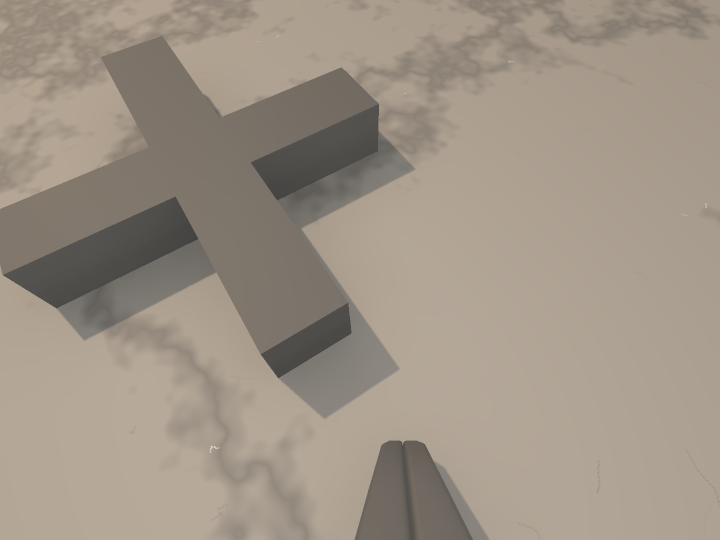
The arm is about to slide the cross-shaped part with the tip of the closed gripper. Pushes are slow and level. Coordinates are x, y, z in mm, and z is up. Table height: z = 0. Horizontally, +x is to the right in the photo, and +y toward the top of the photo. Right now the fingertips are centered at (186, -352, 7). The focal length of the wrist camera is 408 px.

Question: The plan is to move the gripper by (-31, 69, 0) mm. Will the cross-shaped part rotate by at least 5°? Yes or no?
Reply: Yes

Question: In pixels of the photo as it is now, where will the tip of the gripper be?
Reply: (313, 252)

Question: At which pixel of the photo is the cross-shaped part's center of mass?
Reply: (210, 178)
